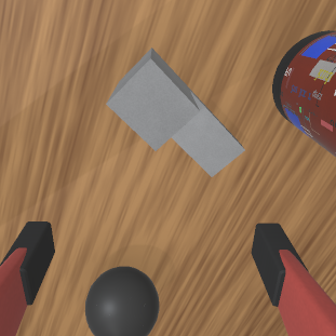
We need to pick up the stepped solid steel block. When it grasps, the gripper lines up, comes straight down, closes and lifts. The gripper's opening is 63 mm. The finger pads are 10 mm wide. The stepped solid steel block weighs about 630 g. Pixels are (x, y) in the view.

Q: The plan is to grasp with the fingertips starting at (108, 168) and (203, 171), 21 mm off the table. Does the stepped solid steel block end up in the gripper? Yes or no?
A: No
